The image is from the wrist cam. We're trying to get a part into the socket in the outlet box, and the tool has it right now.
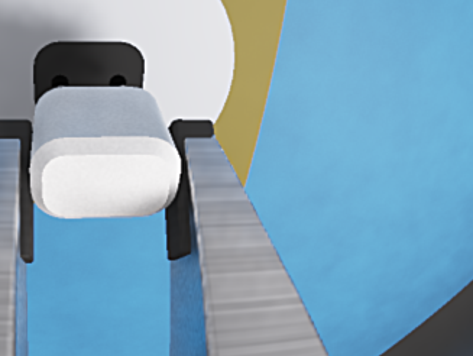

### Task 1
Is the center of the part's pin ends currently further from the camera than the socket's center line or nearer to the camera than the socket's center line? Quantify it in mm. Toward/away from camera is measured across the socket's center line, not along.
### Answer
Nearer, 1.3 mm

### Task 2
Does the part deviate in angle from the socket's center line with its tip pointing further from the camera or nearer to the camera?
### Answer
Further

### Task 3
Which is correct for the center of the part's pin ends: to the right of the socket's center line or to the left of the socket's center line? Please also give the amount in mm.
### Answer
Right, 0.3 mm
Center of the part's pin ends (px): (91, 91)
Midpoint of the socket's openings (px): (89, 82)
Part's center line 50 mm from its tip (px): (106, 183)
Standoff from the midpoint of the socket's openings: 9.1 mm
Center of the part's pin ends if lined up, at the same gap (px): (91, 94)
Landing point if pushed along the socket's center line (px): (89, 78)
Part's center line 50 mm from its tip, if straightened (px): (112, 189)
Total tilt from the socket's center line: 3°
